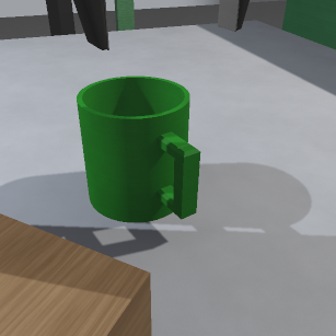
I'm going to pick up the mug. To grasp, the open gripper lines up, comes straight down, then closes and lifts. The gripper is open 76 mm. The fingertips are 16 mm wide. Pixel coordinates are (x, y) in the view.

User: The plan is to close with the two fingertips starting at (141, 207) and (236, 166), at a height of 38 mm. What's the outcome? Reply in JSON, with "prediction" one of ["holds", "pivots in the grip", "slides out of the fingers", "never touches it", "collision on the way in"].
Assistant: {"prediction": "holds"}
